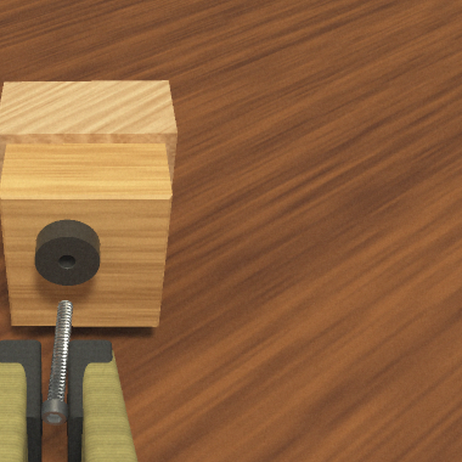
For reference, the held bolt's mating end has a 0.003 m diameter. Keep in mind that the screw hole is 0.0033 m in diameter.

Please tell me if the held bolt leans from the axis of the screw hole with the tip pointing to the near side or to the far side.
near side

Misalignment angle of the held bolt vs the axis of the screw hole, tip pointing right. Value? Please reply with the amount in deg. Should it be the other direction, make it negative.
3

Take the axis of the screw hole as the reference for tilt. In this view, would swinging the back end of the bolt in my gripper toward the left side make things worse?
Yes

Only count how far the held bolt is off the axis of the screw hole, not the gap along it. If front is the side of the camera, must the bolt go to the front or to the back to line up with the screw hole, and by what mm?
To the front, 2.1 mm.

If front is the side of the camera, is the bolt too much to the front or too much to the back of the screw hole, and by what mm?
Too much to the back, 2.1 mm.

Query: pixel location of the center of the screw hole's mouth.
(67, 262)

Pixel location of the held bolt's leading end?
(65, 304)

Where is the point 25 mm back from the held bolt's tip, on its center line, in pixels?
(54, 414)

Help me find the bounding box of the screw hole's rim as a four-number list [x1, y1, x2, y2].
[58, 255, 75, 268]

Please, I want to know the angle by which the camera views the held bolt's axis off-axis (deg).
47°

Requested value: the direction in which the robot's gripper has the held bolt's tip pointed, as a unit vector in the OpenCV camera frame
[0.09, -0.70, 0.71]

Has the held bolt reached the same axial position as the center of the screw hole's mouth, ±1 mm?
no

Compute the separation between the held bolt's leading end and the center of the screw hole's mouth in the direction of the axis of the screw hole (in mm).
10.0 mm

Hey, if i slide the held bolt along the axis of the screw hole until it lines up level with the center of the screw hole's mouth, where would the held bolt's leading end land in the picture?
(67, 269)

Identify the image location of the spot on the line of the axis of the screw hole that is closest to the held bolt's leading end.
(65, 297)
